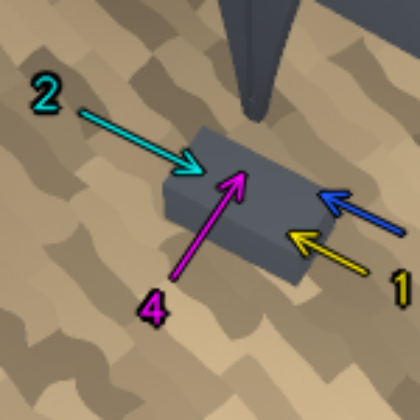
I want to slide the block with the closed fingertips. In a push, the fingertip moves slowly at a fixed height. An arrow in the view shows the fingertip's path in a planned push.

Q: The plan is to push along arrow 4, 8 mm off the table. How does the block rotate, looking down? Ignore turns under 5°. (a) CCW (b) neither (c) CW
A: c
